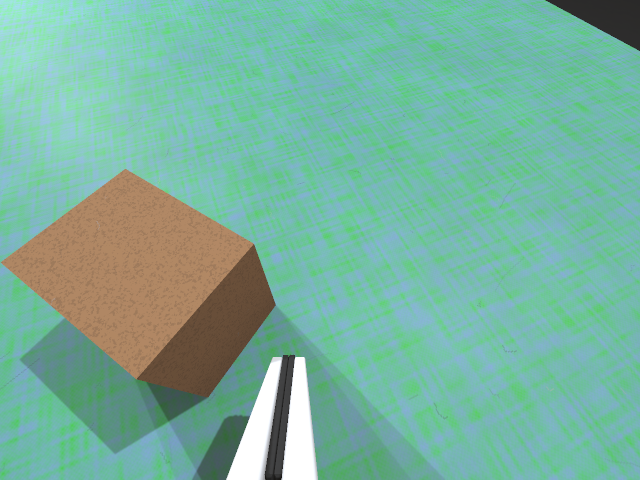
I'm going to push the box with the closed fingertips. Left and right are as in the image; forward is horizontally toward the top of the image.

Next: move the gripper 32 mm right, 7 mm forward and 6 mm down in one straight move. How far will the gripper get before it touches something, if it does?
All the way

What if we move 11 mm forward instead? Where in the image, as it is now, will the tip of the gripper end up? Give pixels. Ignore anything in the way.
(291, 336)

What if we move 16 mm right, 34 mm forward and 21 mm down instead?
(332, 298)

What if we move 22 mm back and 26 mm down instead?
(292, 443)
